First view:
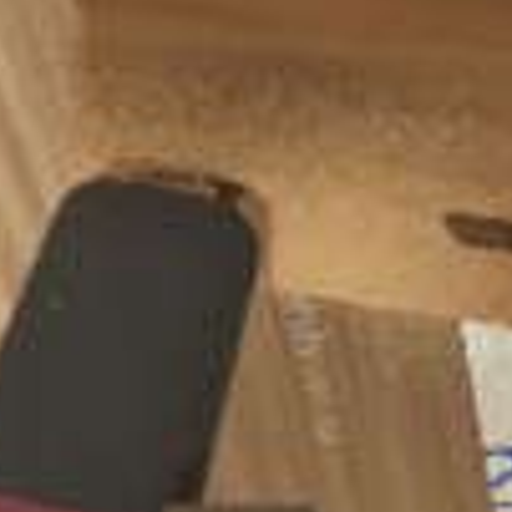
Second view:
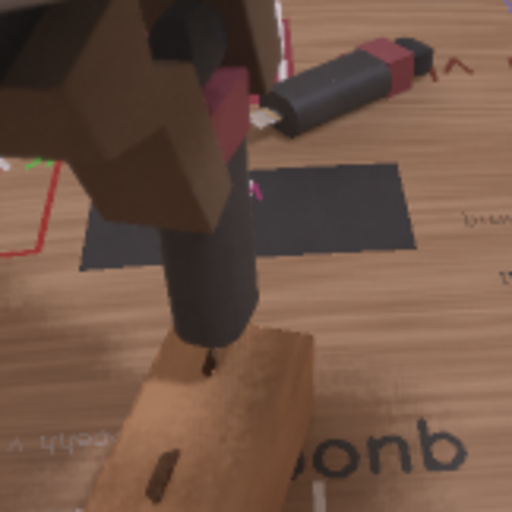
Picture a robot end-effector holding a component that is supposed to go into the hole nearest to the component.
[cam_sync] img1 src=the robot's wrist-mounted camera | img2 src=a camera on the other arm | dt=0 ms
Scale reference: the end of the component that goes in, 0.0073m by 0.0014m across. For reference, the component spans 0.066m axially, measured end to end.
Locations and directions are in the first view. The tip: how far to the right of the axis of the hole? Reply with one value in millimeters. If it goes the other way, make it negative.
-2

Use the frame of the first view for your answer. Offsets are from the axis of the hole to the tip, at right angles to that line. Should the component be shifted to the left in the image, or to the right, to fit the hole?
It should be shifted to the right.

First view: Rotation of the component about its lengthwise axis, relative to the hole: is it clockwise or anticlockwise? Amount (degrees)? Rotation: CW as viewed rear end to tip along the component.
Clockwise, 3°

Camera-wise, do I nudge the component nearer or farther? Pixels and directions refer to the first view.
farther

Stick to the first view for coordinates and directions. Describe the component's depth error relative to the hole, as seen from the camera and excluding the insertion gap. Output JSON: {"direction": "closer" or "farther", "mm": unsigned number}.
{"direction": "closer", "mm": 1}

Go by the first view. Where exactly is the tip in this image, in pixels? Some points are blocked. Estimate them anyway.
(175, 185)

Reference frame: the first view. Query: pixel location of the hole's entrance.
(197, 191)

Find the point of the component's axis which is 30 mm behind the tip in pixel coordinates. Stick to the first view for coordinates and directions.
(94, 429)

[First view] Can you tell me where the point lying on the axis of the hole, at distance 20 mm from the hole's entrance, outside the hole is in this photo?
(147, 341)

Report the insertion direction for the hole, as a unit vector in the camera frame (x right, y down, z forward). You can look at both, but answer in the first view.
[0.27, -0.68, 0.68]

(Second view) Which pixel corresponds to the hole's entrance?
(211, 358)

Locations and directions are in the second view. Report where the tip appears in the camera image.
(221, 347)

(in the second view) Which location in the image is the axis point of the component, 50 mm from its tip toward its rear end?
(191, 107)

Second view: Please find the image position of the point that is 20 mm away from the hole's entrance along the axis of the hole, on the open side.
(200, 275)

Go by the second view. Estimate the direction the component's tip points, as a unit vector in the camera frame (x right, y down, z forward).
[-0.01, 0.61, 0.79]

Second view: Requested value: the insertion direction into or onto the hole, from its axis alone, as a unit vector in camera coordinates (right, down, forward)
[-0.01, 0.62, 0.78]

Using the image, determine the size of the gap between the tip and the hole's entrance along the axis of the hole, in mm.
2 mm

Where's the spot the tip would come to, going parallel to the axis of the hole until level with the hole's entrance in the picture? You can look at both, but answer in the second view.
(222, 353)

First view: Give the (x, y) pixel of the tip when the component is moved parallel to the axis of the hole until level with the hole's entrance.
(179, 174)

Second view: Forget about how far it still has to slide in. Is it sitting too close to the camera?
No

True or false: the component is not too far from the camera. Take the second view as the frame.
False
